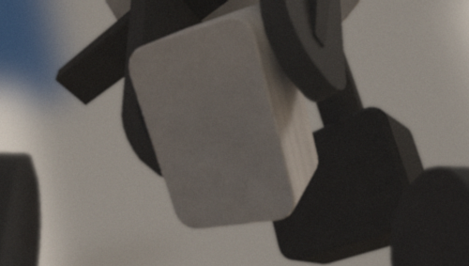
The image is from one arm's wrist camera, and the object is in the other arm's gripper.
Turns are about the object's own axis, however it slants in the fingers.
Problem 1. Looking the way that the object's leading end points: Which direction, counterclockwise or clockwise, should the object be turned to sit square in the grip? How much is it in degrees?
16 degrees clockwise
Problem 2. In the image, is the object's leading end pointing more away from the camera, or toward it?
Toward
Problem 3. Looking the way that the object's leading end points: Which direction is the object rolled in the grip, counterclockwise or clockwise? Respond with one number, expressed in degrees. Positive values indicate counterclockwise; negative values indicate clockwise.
16
